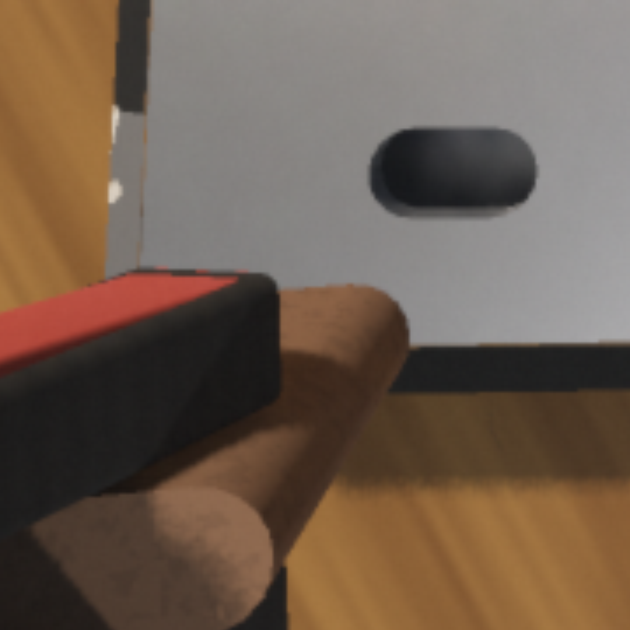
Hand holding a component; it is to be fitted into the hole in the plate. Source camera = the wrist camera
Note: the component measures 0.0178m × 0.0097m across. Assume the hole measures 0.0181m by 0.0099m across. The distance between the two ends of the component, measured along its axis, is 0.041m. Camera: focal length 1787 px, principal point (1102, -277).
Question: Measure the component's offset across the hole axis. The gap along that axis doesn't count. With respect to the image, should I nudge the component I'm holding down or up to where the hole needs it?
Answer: up
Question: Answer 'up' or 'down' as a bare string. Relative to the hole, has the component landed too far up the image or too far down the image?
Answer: down
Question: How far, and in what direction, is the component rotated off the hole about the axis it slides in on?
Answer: 3.4 degrees counterclockwise
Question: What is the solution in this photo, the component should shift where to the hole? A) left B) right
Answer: B
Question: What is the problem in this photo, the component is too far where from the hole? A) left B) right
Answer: A
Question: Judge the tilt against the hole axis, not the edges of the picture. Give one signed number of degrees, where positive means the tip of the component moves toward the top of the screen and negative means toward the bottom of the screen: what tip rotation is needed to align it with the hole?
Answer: -3.4
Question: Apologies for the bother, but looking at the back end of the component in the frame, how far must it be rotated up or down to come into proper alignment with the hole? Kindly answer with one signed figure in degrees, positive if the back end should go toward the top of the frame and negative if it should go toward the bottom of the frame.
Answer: +3.4°
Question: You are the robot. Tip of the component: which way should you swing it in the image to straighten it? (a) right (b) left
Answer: a
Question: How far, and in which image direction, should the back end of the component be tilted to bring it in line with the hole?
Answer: 3.1° to the left
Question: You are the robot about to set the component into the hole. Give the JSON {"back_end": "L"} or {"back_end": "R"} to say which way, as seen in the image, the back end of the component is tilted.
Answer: {"back_end": "R"}
